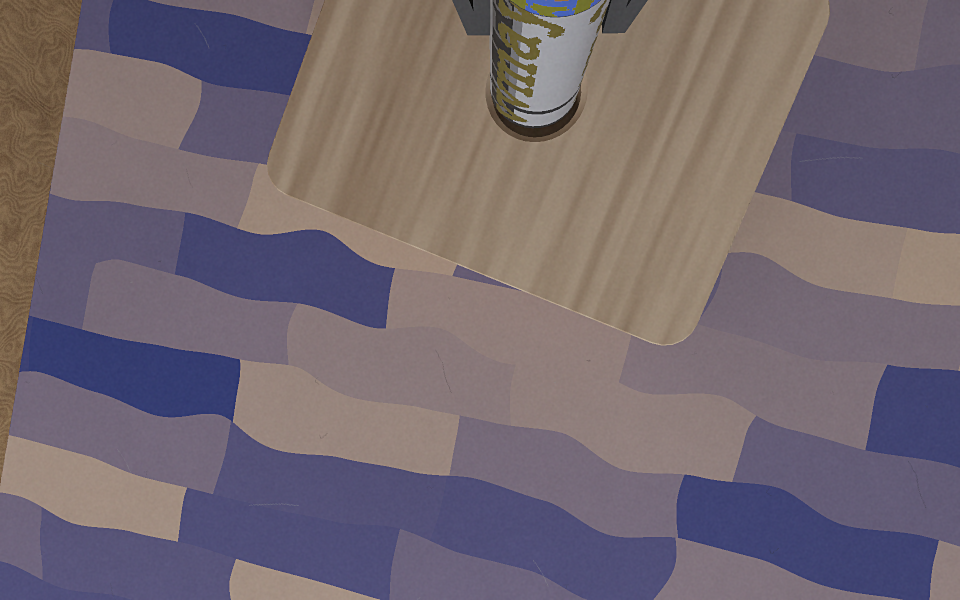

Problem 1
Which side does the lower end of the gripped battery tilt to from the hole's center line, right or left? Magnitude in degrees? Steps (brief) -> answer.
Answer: Lower end at (533, 86)
30 mm back along its center line: (544, 19)
If it were straight, that would be at (530, 39)
The difference has a component of 15.7 px right
At about 5.31 px/mm, that's 15.7 / 5.31 = 3.0 mm
Its tail end leans asin(3.0 / 30) = 6° that way, so its lower end points left
Answer: Left, 6°
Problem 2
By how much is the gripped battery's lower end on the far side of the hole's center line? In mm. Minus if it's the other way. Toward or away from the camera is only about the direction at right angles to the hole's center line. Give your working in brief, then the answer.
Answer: Lower end at (533, 86), hole at (536, 90)
Gap along the axis ≈ 15.8 mm
Pushed straight in, it lands at (535, 103)
Its miss has a component of 13.0 px towards the camera
Scale that way ≈ 3.83 px/mm
Offset = 13.0 / 3.83 = 3.4 mm
Answer: -3.4
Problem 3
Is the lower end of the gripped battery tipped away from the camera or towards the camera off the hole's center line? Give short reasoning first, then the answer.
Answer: Lower end at (533, 86)
30 mm back along its center line: (544, 19)
If it were straight, that would be at (530, 39)
The difference has a component of 19.3 px away from the camera
At about 5.33 px/mm, that's 19.3 / 5.33 = 3.6 mm
Its tail end leans asin(3.6 / 30) = 7° that way, so its lower end points towards the camera
Answer: Towards
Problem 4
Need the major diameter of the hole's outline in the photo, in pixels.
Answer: 92 px
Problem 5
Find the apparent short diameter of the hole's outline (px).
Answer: 88 px
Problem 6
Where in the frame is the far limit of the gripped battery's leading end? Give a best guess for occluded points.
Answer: (530, 44)
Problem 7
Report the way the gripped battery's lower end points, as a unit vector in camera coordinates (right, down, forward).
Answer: [0.02, 0.09, 1.00]
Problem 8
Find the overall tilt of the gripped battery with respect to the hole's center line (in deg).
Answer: 9°
